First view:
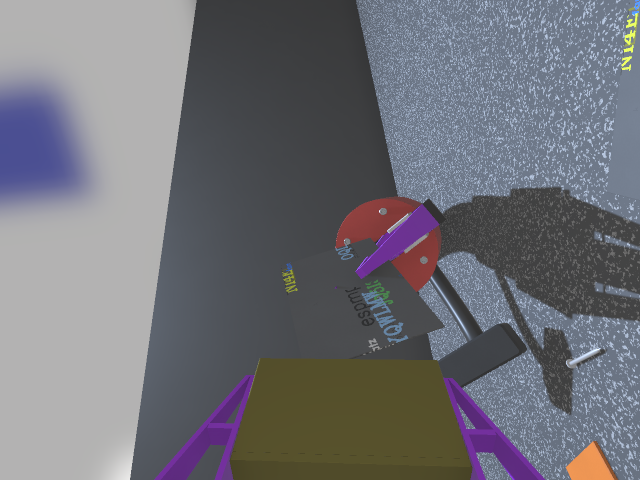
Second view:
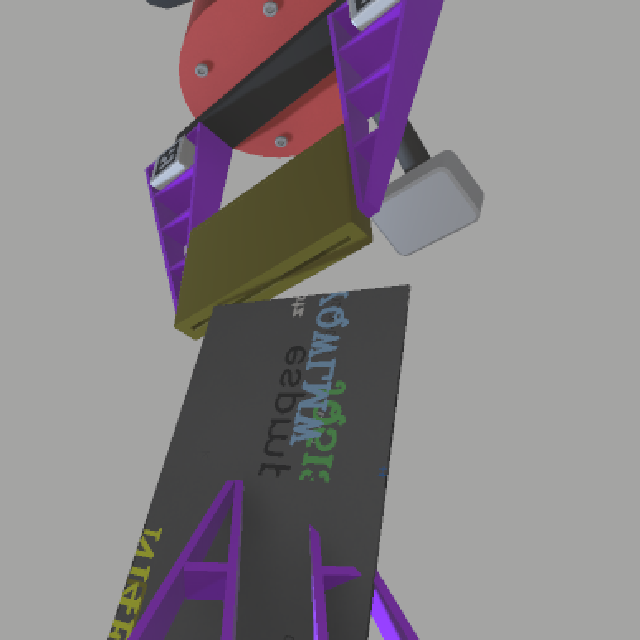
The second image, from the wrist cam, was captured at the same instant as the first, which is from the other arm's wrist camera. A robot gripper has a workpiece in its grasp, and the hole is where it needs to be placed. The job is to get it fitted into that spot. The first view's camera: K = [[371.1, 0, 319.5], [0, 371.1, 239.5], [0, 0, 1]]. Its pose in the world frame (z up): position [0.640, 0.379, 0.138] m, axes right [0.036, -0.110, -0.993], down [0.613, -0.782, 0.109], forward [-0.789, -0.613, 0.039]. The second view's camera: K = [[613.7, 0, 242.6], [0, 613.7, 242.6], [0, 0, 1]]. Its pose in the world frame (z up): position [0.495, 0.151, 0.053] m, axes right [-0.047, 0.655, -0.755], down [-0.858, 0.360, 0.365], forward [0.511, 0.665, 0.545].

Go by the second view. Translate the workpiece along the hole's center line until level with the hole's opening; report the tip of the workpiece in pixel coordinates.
(302, 274)
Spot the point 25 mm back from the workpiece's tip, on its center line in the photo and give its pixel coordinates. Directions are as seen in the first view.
(356, 311)
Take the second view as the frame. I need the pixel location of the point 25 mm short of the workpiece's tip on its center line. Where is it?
(279, 395)
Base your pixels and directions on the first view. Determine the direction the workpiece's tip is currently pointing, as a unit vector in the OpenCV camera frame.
[0.20, 0.39, -0.90]
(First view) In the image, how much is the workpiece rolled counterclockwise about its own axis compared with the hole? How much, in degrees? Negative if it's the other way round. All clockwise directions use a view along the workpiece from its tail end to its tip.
-12
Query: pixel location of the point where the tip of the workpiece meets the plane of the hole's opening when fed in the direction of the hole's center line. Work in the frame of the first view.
(378, 363)
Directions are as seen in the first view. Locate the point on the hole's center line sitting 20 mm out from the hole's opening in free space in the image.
(346, 332)
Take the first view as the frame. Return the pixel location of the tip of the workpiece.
(376, 350)
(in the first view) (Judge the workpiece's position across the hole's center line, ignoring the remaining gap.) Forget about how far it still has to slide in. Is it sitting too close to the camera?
Yes
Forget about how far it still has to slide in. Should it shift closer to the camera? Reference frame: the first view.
No
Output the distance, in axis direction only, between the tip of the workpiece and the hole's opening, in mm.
7.0
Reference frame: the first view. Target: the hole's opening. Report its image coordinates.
(347, 368)
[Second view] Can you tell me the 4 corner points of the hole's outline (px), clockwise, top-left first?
(193, 326), (344, 239), (348, 242), (197, 328)
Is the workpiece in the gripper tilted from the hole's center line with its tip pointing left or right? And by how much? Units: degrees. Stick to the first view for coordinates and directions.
15° right
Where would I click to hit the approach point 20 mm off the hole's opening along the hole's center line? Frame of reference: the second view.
(260, 354)
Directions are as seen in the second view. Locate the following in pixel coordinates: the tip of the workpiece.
(302, 296)
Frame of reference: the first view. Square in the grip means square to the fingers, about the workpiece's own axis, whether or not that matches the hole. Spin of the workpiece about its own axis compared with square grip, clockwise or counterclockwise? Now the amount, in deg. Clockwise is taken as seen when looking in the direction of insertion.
32° counterclockwise
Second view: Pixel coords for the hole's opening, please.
(264, 288)
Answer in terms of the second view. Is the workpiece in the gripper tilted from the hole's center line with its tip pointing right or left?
right
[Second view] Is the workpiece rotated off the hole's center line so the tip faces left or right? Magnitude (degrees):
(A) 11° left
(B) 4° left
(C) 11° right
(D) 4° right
C
